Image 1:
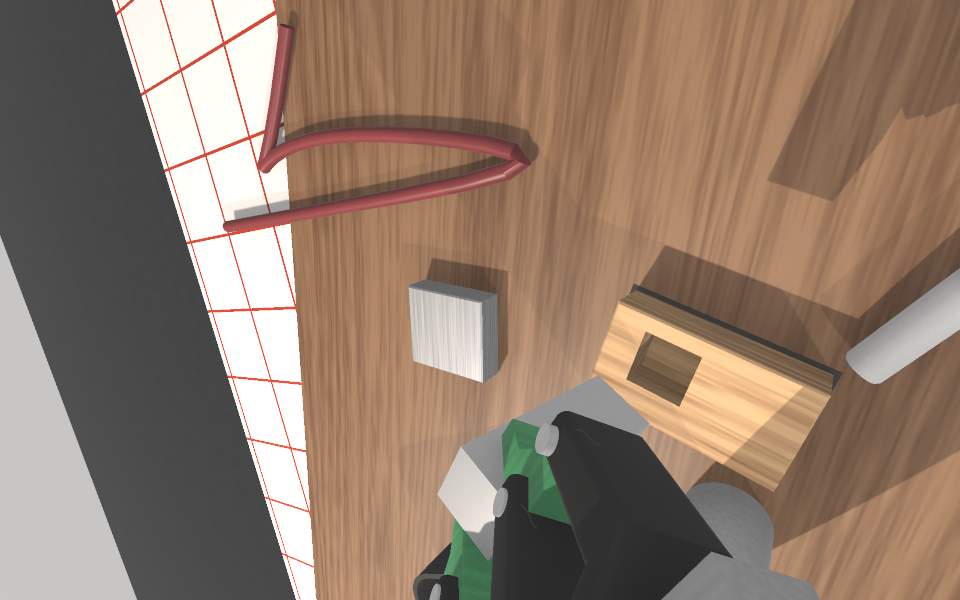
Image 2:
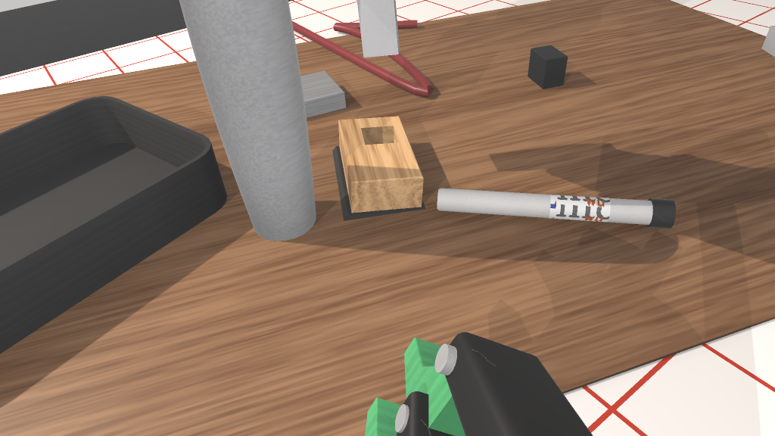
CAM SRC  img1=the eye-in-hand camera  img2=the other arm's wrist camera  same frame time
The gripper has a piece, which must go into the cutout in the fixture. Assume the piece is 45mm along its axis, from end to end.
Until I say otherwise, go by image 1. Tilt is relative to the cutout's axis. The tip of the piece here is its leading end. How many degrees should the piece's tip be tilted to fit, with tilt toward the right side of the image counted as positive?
-12°
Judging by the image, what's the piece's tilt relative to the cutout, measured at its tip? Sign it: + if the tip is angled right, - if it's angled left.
12°
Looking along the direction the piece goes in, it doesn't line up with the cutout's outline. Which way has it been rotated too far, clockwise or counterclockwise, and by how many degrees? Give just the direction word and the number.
clockwise 12
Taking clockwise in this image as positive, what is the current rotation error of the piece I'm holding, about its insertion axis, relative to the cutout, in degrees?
+12°
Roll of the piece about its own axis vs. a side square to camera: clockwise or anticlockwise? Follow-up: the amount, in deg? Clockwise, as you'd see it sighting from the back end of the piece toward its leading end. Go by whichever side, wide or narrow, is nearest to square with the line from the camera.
16° anticlockwise
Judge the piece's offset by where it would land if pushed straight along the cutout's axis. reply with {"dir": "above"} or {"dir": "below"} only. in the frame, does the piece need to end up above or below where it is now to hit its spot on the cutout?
{"dir": "below"}
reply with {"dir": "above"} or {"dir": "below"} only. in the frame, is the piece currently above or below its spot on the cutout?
{"dir": "above"}
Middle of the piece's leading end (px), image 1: [607, 420]
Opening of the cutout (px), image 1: [662, 368]
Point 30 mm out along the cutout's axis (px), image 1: [629, 404]
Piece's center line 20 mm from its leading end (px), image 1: [557, 452]
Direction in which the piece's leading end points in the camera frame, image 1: [0.72, -0.21, 0.67]
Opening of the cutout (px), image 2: [379, 135]
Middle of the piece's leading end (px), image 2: [382, 52]
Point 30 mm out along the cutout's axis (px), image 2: [380, 81]
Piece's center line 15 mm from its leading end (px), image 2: [378, 19]
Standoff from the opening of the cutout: 44.1 mm
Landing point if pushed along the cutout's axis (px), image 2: [381, 134]
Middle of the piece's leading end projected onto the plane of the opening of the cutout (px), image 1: [660, 365]
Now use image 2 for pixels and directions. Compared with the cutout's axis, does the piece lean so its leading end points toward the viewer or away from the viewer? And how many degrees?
10° toward
